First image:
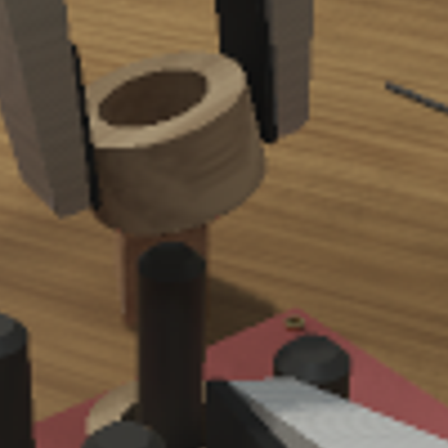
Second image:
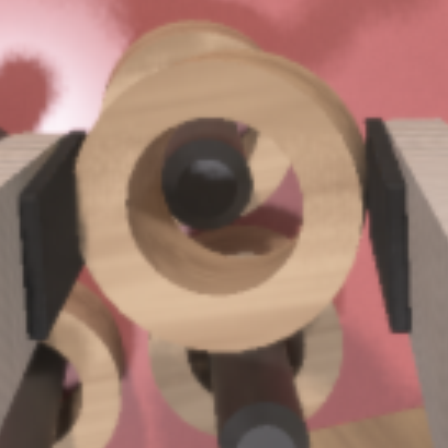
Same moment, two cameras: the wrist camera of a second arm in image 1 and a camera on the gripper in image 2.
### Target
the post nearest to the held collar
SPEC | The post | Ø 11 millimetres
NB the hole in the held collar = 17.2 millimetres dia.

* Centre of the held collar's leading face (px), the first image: (178, 183)
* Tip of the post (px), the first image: (170, 252)
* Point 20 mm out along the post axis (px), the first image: (169, 135)
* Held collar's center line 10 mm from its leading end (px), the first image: (162, 127)
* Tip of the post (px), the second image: (206, 189)
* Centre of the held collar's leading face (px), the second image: (239, 178)
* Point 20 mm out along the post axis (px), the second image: (214, 240)
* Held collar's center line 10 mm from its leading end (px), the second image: (222, 196)
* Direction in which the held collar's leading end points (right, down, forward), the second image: [0.21, -0.04, 0.98]
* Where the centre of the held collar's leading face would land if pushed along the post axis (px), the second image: (233, 158)
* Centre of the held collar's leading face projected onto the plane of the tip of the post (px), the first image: (178, 237)

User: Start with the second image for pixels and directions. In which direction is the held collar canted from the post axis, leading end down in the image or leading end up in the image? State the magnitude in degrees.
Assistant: Down, 4°

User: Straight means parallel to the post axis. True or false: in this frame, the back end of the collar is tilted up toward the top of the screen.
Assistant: True

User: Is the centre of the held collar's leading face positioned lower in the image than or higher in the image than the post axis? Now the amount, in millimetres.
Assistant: Higher, 3.6 mm

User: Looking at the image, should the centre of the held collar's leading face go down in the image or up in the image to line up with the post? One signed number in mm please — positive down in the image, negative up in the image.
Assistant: 3.6

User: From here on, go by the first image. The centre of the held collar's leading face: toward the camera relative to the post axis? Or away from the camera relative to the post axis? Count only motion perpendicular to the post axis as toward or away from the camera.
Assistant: Away

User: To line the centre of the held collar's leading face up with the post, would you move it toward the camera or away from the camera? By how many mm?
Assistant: Toward, 4.6 mm
